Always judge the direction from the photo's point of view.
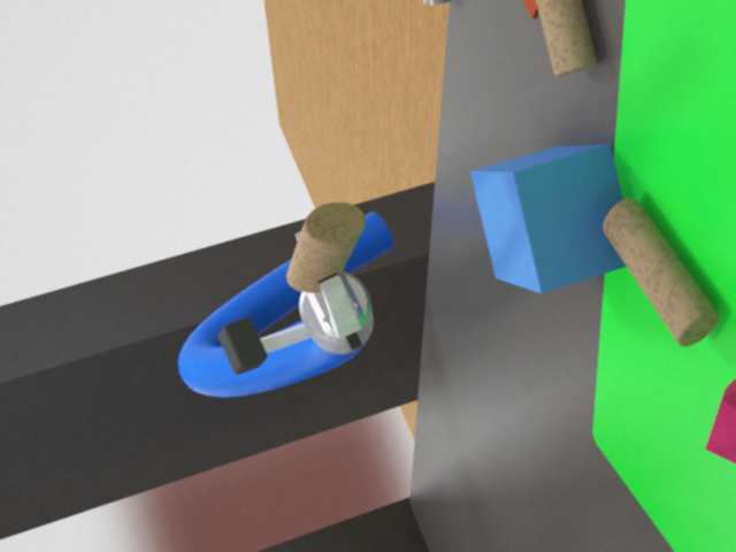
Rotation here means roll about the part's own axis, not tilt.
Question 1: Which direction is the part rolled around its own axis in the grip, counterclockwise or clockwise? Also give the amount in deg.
clockwise, 10 degrees
